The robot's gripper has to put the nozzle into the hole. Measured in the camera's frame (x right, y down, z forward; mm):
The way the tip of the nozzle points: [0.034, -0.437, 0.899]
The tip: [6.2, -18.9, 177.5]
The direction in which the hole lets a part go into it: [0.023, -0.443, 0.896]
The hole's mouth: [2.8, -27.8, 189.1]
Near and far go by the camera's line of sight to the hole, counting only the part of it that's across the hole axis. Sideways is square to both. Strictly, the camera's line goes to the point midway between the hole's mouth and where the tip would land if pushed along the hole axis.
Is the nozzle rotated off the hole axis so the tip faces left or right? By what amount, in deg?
right, 1°
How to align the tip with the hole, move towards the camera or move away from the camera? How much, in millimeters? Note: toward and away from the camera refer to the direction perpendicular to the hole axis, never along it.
towards, 3 mm
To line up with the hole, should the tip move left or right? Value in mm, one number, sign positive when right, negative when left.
-4
